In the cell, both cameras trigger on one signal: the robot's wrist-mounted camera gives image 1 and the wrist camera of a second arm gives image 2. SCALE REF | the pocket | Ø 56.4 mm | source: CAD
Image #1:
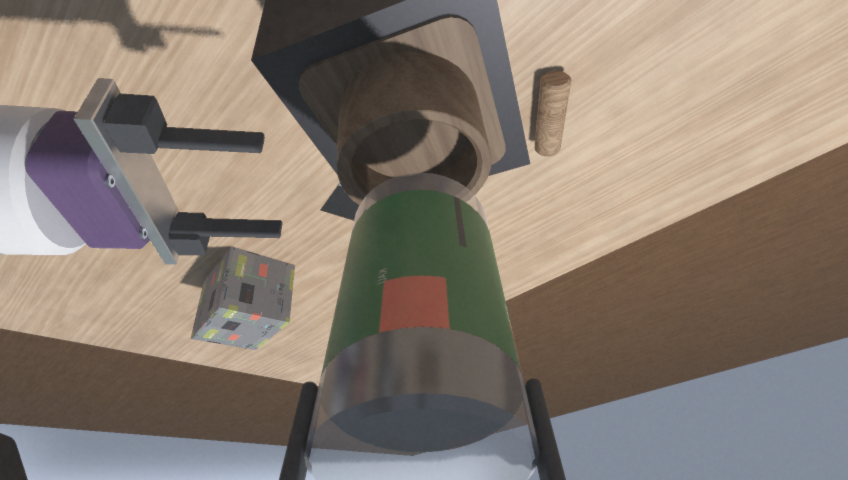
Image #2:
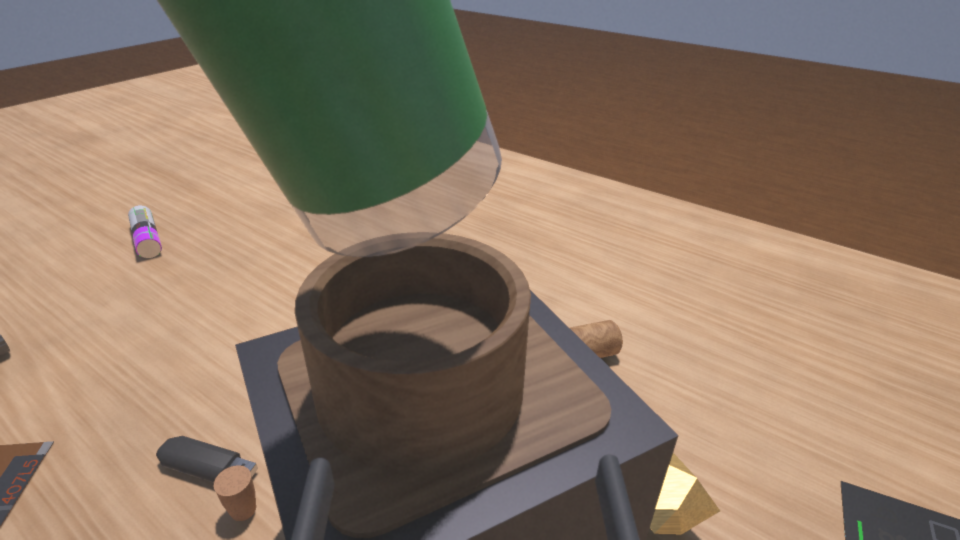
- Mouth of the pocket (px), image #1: (415, 172)
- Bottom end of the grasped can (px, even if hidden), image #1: (420, 229)
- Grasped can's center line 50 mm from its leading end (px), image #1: (421, 321)
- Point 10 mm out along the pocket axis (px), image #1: (416, 189)
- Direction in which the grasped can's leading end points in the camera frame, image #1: [-0.02, -0.58, 0.82]
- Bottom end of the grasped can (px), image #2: (406, 192)
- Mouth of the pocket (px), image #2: (414, 290)
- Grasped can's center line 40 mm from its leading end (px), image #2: (336, 46)
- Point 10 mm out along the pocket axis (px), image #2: (412, 261)
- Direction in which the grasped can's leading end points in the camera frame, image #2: [0.31, 0.71, 0.63]
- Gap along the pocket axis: 32.0 mm
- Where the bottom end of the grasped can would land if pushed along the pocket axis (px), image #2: (413, 290)
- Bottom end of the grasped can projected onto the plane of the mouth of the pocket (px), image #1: (415, 171)

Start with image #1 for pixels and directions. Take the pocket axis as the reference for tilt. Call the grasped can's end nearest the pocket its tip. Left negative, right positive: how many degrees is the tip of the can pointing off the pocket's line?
3.0°

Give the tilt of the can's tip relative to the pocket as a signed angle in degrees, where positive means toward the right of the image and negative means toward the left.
+3.0°

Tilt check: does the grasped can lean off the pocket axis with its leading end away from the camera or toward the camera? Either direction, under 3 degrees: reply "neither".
Away
